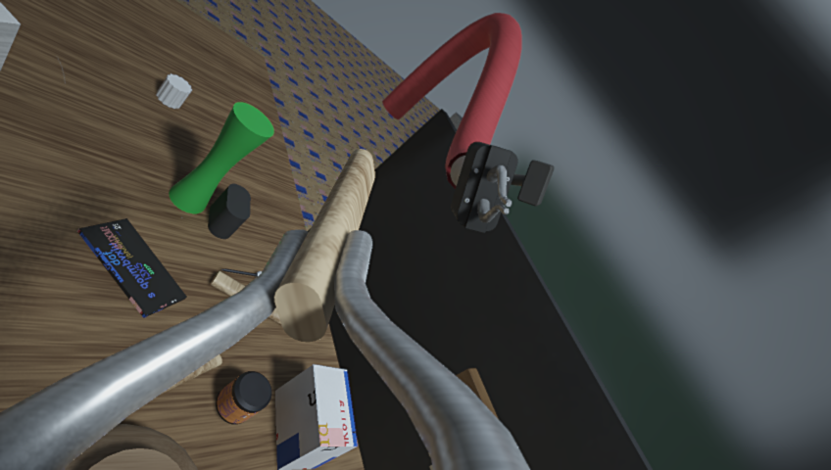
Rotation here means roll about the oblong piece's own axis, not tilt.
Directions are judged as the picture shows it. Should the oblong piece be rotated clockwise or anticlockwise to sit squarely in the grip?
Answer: clockwise

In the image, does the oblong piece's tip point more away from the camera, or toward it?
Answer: away
